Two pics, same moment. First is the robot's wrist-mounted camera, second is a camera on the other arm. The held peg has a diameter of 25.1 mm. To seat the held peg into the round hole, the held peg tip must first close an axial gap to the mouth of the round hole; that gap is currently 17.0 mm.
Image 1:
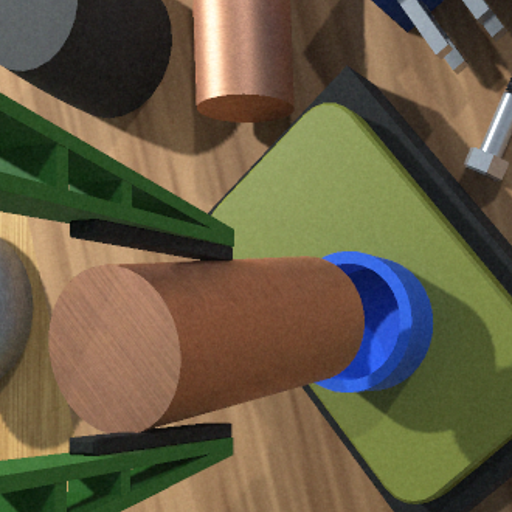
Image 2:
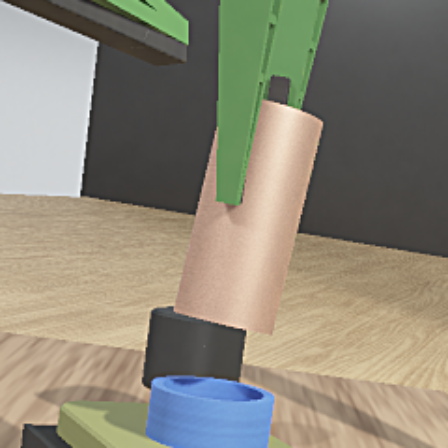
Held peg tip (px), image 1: (309, 319)
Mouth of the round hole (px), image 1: (346, 321)
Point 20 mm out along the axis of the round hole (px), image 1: (301, 317)
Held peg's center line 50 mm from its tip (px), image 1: (133, 347)
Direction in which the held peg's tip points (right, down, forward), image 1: [0.42, -0.12, 0.90]
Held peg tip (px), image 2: (222, 323)
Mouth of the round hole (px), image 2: (214, 389)
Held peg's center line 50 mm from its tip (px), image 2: (269, 128)
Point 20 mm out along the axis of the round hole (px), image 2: (224, 311)
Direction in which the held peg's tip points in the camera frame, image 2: [-0.24, 0.97, 0.03]
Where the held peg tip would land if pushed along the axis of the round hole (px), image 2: (213, 389)
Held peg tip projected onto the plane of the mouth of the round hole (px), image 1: (346, 322)
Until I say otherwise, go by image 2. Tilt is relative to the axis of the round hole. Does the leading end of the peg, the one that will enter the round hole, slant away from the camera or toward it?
toward
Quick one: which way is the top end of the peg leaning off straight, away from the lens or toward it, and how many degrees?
Away from the lens, 6.0°
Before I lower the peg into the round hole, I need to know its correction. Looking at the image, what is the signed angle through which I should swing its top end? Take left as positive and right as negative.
5.6°
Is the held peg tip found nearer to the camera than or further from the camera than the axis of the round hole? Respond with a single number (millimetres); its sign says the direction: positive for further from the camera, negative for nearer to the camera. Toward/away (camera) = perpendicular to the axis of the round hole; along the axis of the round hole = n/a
+0.2
